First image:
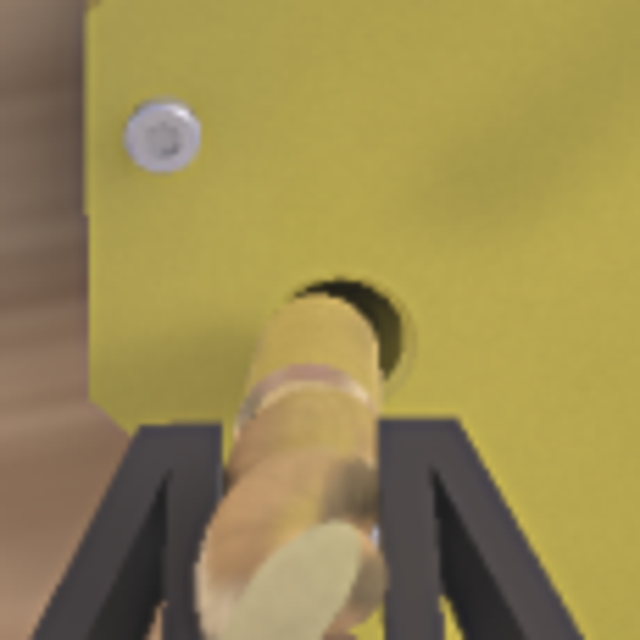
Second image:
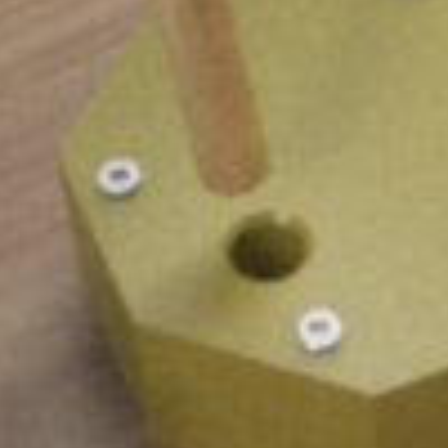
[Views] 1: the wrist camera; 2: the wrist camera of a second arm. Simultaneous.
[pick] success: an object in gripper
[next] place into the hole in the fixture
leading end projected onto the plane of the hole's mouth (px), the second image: [242, 229]
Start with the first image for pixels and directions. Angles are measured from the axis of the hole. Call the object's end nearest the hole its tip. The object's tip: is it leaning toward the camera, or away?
away
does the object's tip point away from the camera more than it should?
yes
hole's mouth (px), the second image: [267, 246]
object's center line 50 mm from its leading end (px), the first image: [304, 468]
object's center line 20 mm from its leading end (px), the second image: [199, 26]
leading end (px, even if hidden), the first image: [317, 356]
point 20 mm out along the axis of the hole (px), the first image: [346, 489]
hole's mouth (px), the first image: [340, 344]
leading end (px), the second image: [237, 180]
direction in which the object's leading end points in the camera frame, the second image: [0.17, 0.87, 0.45]
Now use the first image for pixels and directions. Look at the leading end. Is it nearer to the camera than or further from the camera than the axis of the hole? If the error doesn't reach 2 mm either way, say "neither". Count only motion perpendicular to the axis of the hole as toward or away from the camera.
nearer
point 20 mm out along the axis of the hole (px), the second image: [258, 129]
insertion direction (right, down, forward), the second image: [-0.01, 0.70, 0.72]
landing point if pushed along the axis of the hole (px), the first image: [315, 298]
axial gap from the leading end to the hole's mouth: 8.7 mm
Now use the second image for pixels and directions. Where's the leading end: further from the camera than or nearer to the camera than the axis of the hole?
further
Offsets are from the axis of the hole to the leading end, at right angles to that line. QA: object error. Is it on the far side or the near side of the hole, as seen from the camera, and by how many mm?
Far side, 2.9 mm
